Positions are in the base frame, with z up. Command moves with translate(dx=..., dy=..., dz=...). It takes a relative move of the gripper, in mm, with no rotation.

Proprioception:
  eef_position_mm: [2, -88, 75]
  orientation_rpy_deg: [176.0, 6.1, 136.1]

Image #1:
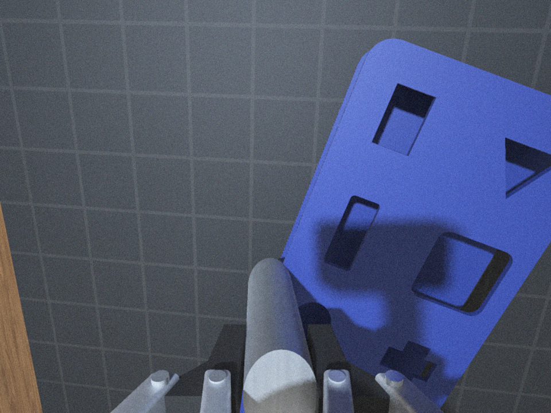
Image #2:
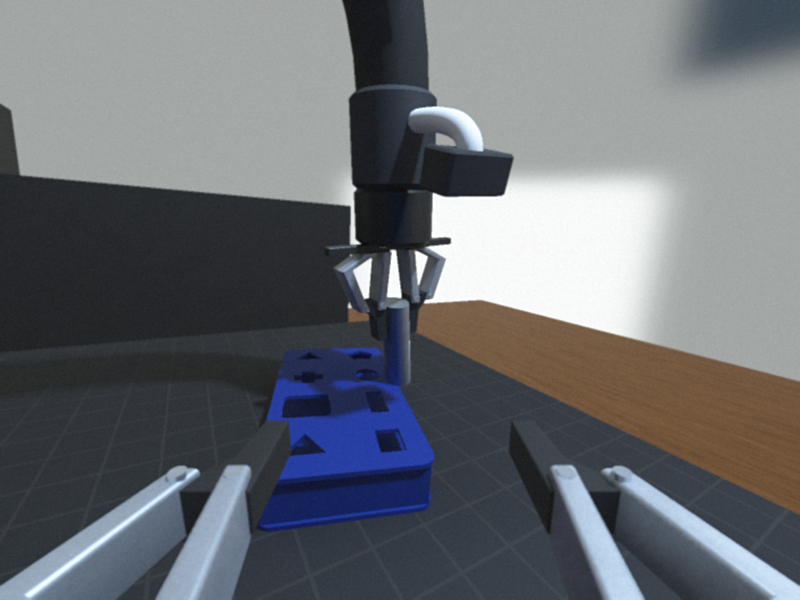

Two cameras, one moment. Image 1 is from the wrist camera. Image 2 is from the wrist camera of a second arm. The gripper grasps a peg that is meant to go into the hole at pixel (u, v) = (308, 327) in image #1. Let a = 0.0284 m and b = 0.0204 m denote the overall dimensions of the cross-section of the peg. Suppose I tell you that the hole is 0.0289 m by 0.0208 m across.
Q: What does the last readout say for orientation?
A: [176.0, 6.1, 136.1]

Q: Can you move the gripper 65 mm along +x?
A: translate(dx=65, dy=0, dz=0)

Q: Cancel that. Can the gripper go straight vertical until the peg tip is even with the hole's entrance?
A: translate(dx=0, dy=0, dz=-2)
